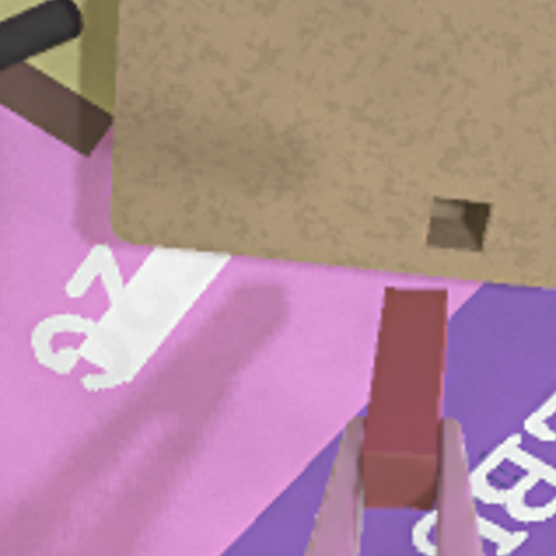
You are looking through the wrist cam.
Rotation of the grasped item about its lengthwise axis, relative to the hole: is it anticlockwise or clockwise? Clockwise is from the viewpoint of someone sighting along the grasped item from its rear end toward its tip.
anticlockwise
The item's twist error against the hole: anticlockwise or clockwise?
The twist error is anticlockwise.
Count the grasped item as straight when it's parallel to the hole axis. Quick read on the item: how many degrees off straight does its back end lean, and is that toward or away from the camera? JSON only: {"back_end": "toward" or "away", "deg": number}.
{"back_end": "toward", "deg": 3}
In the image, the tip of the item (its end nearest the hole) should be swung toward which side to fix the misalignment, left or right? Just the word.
left
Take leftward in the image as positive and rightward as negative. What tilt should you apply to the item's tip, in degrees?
5°
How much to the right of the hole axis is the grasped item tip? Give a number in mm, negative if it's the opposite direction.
-7.7
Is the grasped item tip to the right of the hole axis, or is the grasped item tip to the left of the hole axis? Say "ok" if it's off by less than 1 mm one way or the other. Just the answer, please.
left
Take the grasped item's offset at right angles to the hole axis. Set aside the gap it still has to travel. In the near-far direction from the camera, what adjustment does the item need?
Move it farther from the camera.
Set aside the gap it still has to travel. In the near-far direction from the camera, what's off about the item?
It's too near the camera.
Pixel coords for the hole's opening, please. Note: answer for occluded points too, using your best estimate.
(458, 226)
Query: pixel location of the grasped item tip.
(416, 313)
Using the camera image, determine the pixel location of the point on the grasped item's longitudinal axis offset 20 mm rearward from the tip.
(407, 395)
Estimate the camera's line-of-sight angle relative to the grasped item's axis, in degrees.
33
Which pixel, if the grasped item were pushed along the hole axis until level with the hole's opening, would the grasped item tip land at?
(409, 191)
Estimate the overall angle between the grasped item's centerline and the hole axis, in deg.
6
